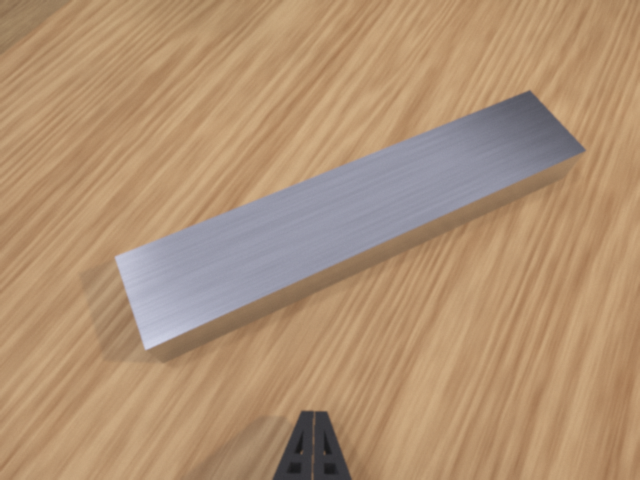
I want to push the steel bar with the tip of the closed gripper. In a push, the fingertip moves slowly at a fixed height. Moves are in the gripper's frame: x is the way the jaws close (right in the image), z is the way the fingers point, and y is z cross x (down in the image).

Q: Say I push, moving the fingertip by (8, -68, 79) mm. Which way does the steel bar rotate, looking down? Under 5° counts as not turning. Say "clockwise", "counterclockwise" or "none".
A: clockwise
